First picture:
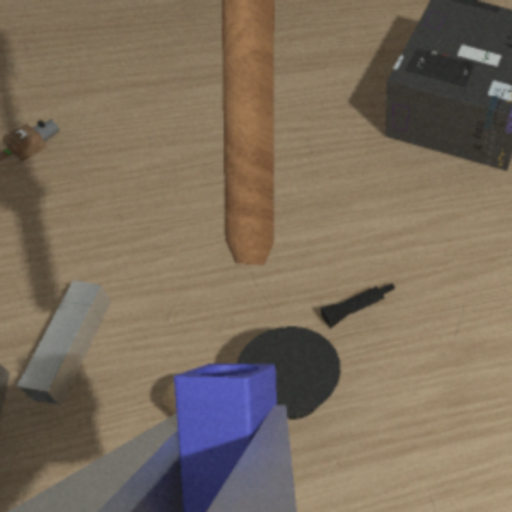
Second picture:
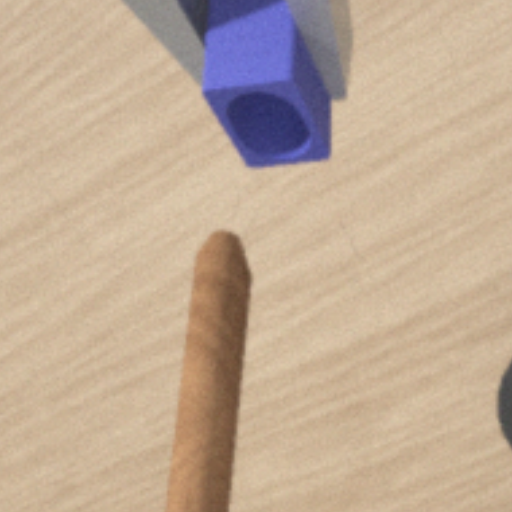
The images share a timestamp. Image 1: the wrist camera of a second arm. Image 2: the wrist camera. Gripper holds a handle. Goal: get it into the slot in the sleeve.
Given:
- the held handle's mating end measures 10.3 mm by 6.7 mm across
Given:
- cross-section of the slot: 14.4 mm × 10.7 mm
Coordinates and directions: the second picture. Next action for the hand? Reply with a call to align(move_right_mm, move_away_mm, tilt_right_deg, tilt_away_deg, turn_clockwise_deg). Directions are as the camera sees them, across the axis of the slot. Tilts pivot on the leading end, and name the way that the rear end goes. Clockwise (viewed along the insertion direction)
align(5.0, -1.9, 2, -1, -11)

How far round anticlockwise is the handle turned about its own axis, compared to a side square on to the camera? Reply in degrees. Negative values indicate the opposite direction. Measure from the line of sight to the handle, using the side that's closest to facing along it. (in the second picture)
16
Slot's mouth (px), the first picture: [227, 370]
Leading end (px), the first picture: [250, 264]
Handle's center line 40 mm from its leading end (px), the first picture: [248, 19]
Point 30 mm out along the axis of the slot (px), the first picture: [218, 204]
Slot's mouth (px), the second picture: [269, 127]
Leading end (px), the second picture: [227, 242]
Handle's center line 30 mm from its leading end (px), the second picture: [205, 437]
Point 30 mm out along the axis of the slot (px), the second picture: [260, 304]
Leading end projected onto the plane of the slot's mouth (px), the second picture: [234, 129]
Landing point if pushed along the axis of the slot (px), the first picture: [254, 370]
